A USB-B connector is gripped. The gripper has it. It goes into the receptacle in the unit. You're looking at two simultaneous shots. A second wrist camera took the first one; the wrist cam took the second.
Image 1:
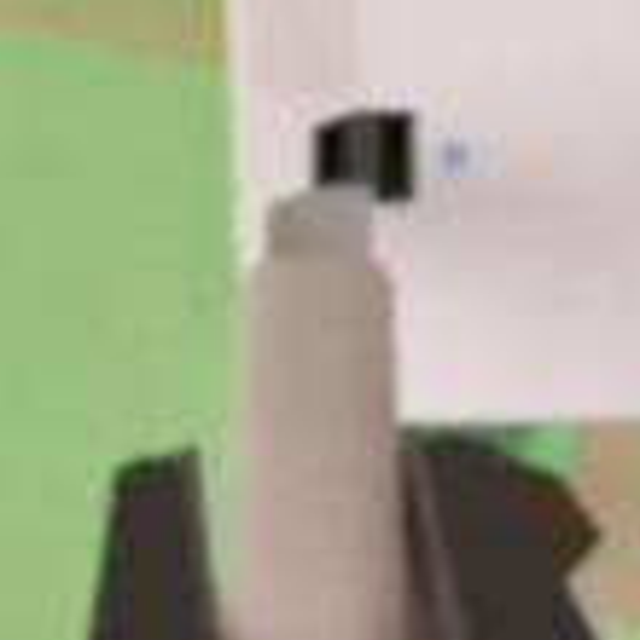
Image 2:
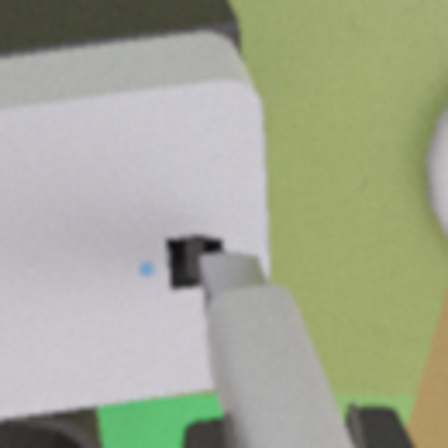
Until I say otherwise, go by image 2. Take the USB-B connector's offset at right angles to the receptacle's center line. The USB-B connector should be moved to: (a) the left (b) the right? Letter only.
a
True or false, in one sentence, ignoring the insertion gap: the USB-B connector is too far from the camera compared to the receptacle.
False, it is not too far from the camera.
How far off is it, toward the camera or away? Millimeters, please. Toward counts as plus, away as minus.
+1.1 mm
